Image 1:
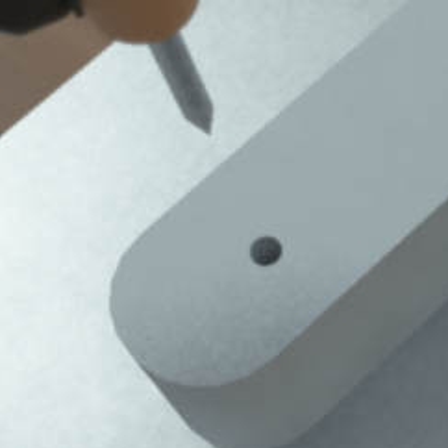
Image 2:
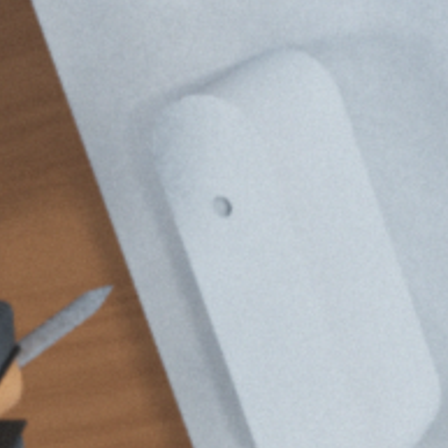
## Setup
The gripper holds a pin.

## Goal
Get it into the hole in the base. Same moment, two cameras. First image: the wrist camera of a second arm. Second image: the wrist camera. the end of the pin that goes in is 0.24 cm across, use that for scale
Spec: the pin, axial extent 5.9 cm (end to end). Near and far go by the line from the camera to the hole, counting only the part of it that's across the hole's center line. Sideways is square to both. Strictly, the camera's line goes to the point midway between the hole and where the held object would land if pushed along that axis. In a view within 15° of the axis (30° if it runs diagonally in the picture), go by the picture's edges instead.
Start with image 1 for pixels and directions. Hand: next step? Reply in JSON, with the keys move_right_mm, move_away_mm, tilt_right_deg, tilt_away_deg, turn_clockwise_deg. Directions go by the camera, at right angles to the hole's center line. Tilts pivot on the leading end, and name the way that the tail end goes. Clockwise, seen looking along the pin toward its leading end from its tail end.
{"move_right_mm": 0.0, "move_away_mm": 0.1, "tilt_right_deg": 0, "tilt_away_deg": 0, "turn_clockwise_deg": 0}
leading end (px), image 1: (208, 132)
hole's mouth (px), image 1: (266, 251)
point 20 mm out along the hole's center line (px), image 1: (214, 145)
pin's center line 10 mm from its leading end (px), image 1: (176, 64)
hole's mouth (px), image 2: (221, 206)
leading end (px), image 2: (110, 286)
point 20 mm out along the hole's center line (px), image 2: (123, 278)
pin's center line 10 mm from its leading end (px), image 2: (50, 331)
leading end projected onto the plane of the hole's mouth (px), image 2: (221, 206)
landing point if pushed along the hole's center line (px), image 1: (266, 252)
